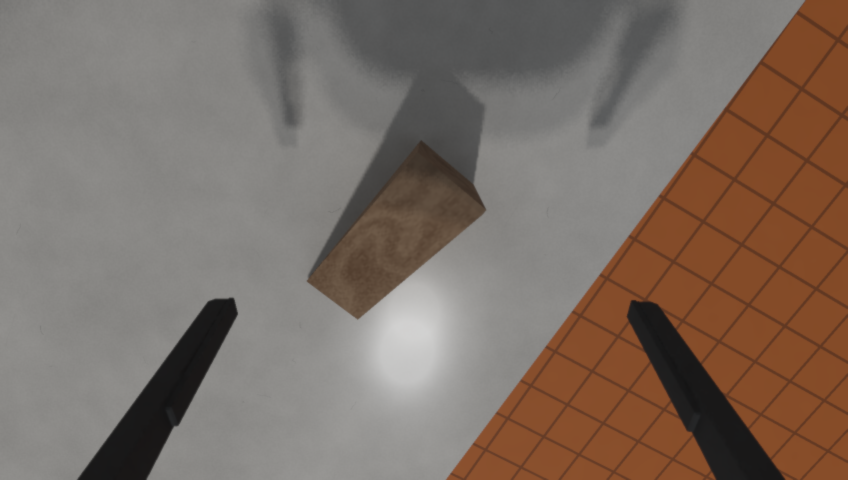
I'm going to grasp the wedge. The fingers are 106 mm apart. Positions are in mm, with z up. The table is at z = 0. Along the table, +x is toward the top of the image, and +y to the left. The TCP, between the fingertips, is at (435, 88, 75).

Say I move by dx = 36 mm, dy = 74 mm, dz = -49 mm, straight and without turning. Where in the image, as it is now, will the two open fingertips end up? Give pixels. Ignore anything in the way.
(70, 153) and (371, 154)

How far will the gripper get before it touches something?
About 51 mm

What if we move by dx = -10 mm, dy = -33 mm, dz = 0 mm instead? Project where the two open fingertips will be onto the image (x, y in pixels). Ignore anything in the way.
(358, 341) and (744, 344)

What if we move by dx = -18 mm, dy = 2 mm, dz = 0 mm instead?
(237, 364) and (615, 367)
